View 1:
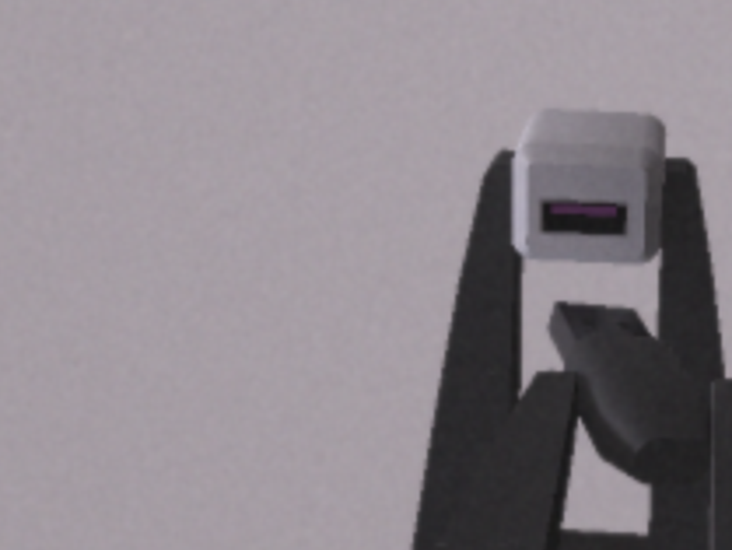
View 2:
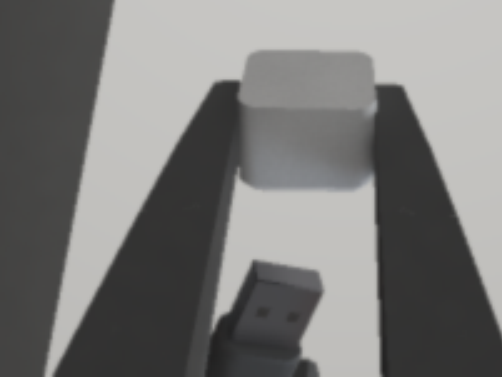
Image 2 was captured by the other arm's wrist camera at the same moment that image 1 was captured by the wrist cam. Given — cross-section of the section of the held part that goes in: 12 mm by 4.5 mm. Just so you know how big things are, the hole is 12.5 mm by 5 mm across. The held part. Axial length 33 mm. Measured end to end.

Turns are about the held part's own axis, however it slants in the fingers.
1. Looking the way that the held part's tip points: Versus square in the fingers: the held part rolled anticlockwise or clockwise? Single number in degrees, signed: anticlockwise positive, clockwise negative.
-14
